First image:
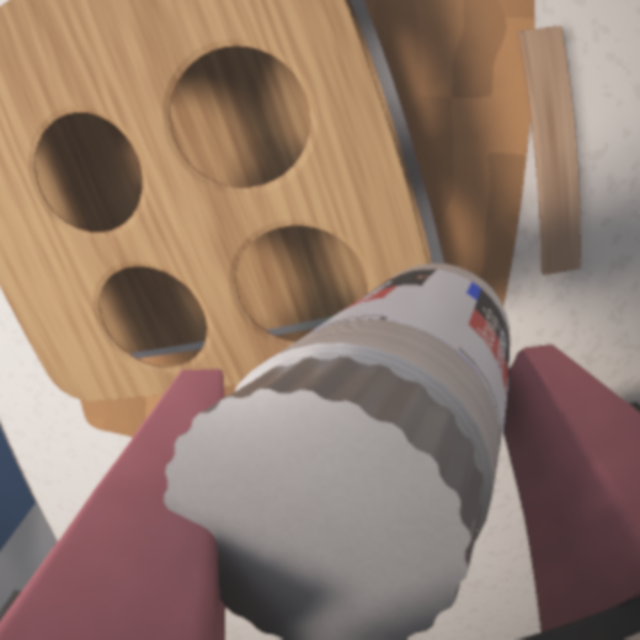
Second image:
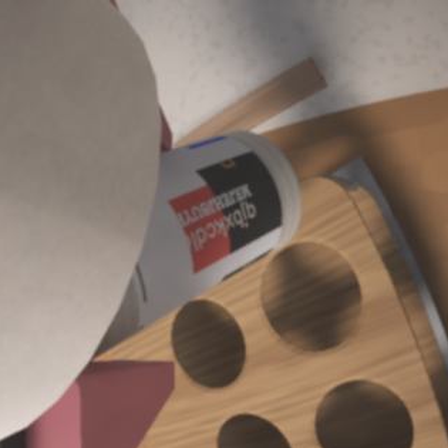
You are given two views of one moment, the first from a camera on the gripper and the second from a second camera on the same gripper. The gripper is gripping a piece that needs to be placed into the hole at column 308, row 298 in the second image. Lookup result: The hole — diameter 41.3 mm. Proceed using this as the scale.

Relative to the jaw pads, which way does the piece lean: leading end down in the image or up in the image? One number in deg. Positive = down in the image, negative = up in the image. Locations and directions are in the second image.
-29
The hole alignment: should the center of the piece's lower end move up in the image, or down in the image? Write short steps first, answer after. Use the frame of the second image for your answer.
Leading end at [253, 189], hole at [308, 298]
Gap along the axis ≈ 25.2 mm
Pushed straight in, it lands at [286, 192]
Its miss has a component of 108.5 px up in the image
Scale that way ≈ 2.75 px/mm
Offset = 108.5 / 2.75 = 39.5 mm
Final answer: down
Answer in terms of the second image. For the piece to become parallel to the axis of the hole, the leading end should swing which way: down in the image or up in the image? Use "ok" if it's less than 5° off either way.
down
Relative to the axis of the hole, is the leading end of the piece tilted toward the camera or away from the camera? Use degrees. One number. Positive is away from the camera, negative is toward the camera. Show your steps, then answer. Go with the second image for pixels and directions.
Leading end at [253, 189]
30 mm back along its center line: [183, 220]
If it were straight, that would be at [196, 186]
The difference has a component of 25.3 px away from the camera
At about 3.01 px/mm, that's 25.3 / 3.01 = 8.4 mm
Its back end leans asin(8.4 / 30) = 16° that way, so its leading end points toward the camera
Final answer: -16
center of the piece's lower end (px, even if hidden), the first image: [435, 338]
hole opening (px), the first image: [300, 288]
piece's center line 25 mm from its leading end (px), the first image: [417, 369]
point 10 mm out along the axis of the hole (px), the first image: [294, 305]
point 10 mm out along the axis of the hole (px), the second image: [297, 303]
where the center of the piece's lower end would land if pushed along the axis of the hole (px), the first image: [429, 292]
